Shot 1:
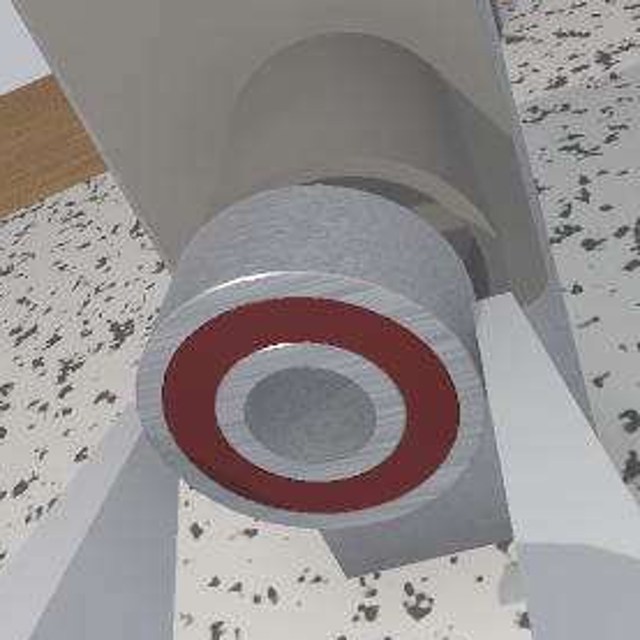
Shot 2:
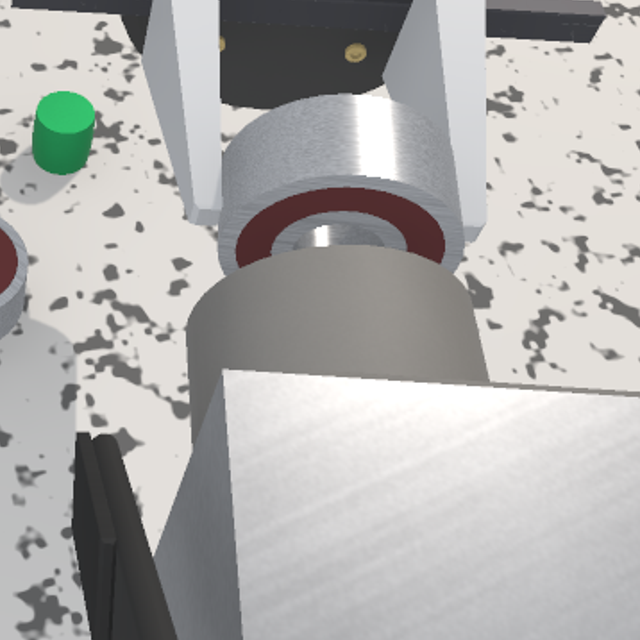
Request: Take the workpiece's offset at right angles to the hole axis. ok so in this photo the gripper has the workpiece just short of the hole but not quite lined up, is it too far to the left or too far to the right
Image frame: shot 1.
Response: too far to the left
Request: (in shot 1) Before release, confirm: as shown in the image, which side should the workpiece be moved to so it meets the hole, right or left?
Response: Right
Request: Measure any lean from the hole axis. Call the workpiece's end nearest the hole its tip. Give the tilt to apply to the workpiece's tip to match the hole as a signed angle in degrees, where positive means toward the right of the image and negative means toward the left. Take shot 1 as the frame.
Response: -4°
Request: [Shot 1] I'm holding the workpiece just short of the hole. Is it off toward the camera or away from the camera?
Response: It's off toward the camera.
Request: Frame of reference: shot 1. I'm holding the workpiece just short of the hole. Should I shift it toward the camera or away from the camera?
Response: I should shift it away from the camera.
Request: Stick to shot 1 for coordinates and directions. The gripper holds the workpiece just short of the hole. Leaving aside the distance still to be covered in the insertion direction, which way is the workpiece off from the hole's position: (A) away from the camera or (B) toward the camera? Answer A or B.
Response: B
